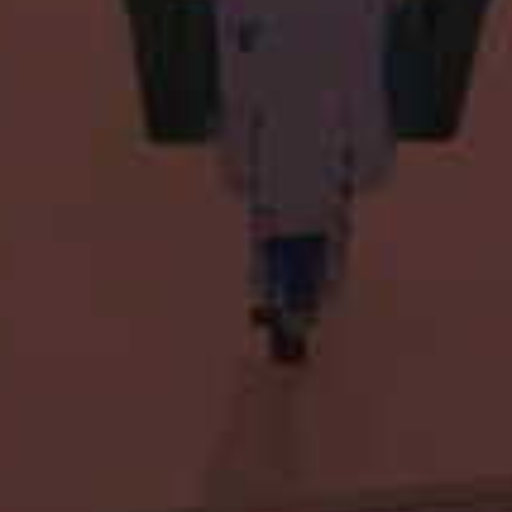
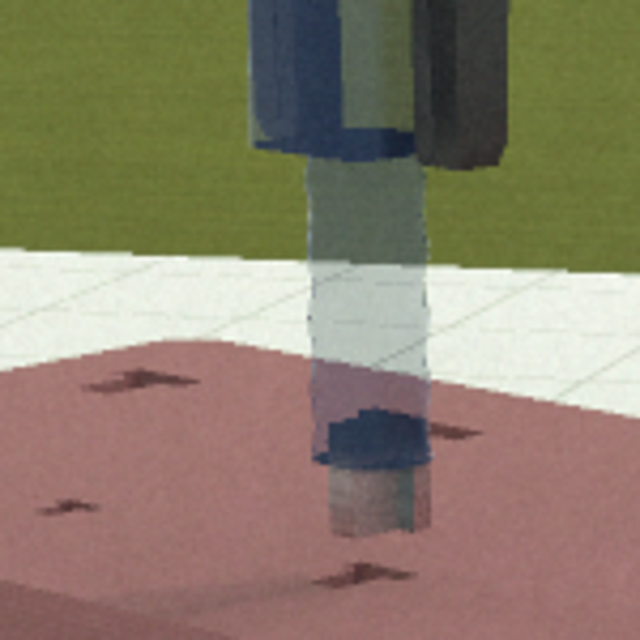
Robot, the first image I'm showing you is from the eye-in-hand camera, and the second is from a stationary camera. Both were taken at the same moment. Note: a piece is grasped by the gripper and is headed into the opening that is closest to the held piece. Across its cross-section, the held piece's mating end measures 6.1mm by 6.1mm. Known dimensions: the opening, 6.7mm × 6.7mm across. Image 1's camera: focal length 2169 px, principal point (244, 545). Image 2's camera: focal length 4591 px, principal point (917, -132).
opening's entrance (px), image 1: (287, 334)
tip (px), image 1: (296, 307)
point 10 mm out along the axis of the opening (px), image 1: (288, 281)
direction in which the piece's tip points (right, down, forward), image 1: [0.00, 0.40, 0.92]
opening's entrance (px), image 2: (358, 577)
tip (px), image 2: (373, 530)
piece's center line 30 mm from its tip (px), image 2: (365, 133)
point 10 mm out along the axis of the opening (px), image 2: (355, 445)
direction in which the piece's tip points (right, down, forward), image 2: [0.01, 1.00, 0.09]
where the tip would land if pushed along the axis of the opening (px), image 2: (374, 576)
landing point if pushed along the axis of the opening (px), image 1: (295, 325)
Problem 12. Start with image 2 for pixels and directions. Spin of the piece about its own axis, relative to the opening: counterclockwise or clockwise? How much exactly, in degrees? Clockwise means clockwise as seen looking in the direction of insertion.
clockwise, 1 deg
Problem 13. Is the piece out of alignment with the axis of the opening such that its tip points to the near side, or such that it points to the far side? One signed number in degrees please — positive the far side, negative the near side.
0
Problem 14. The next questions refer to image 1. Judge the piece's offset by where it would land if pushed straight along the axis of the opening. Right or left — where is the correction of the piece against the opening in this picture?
Left
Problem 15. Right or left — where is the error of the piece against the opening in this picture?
Right
